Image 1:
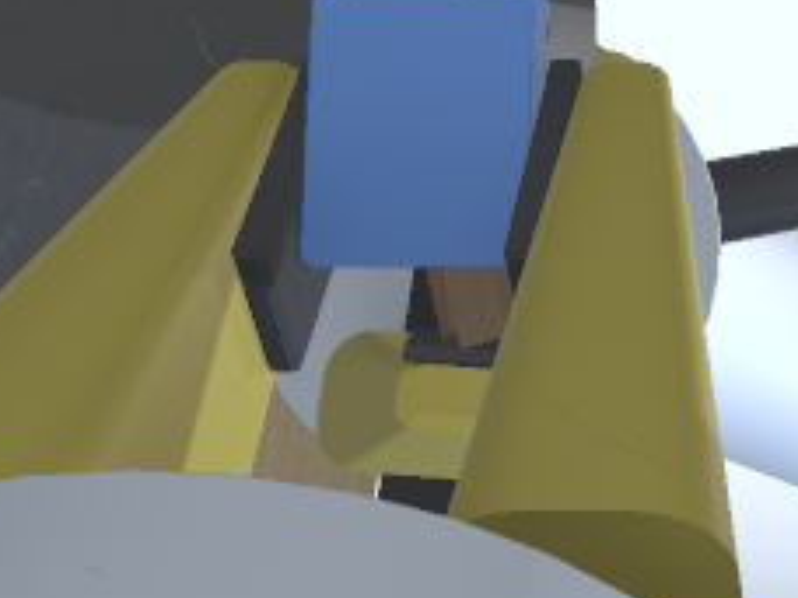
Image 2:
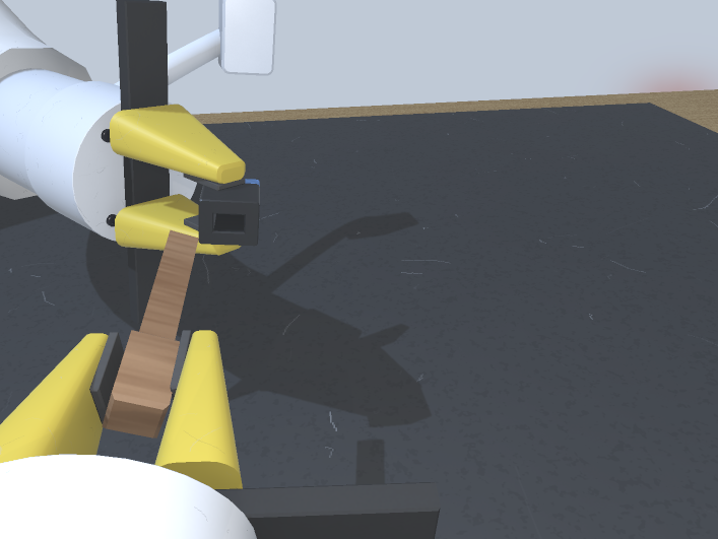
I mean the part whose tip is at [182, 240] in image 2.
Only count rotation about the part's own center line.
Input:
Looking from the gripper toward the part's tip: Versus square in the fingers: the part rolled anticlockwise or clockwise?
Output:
clockwise
